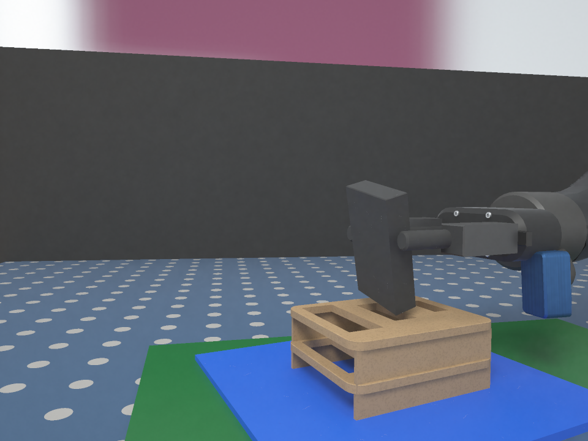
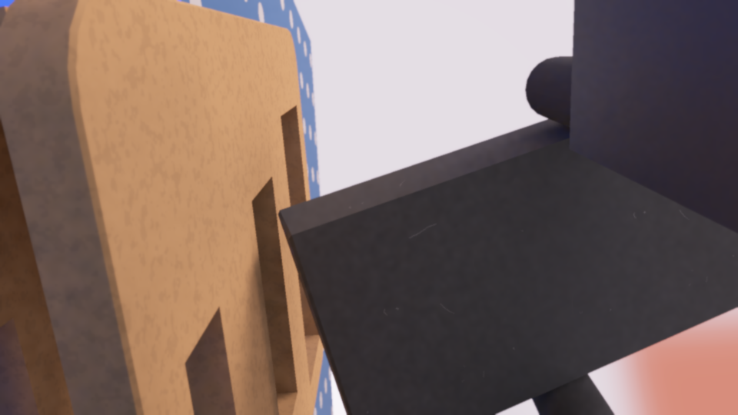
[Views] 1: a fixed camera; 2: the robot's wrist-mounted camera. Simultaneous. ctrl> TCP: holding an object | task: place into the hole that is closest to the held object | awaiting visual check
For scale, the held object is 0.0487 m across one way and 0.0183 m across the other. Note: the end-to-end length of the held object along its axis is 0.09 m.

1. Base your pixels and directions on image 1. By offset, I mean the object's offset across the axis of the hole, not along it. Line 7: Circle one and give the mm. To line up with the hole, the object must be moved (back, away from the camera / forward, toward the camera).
Forward, toward the camera, 5.9 mm
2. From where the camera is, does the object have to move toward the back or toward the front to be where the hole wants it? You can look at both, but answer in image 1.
front
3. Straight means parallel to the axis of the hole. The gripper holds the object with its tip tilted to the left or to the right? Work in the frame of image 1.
The tip is tilted to the right.
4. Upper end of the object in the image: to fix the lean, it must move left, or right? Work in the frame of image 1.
right
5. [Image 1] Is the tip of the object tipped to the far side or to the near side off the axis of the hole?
far side
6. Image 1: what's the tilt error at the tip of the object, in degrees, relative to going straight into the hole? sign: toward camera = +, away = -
-18.9°
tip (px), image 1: [385, 298]
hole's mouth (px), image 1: [384, 311]
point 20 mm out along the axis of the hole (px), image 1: [385, 285]
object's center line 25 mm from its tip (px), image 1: [382, 270]
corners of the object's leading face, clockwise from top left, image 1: [359, 290], [376, 283], [414, 307], [396, 315]
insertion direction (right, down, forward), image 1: [-0.01, 1.00, 0.05]
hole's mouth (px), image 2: [278, 311]
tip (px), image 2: [321, 339]
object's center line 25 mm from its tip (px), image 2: [440, 292]
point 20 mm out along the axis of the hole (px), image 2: [380, 305]
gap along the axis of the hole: 8.5 mm
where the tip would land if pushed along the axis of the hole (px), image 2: [277, 341]
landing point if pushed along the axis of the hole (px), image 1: [385, 309]
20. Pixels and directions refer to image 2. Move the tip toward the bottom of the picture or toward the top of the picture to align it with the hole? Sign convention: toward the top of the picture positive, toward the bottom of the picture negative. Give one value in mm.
5.8
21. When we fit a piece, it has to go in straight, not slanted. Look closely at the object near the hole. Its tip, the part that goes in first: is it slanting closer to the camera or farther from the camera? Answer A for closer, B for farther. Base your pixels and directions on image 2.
A
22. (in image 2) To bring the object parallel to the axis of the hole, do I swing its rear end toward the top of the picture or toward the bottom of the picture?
down
